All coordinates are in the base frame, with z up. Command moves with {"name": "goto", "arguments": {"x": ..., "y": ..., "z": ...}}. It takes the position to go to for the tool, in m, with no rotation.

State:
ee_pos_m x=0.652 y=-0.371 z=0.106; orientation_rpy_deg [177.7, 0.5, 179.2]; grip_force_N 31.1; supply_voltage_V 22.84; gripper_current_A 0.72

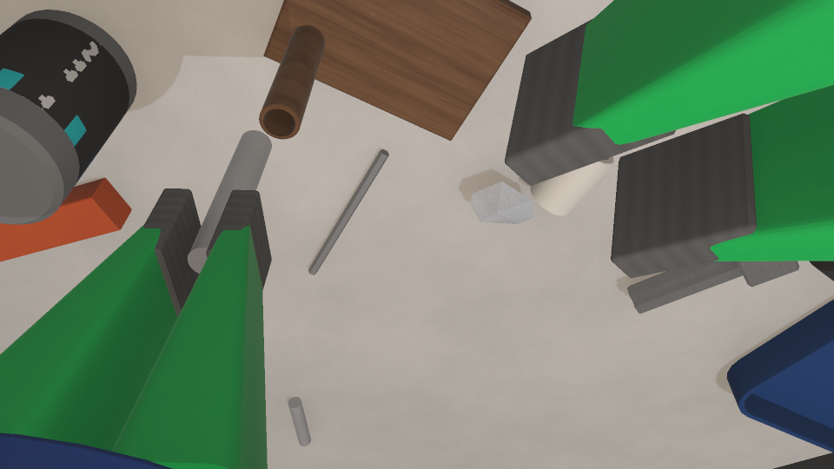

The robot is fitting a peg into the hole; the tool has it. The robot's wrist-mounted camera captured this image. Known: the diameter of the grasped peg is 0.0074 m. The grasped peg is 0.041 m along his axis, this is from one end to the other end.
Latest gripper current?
0.72 A

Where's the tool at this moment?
x=0.652 y=-0.371 z=0.106

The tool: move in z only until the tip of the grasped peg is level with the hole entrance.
{"name": "goto", "arguments": {"x": 0.652, "y": -0.371, "z": 0.087}}
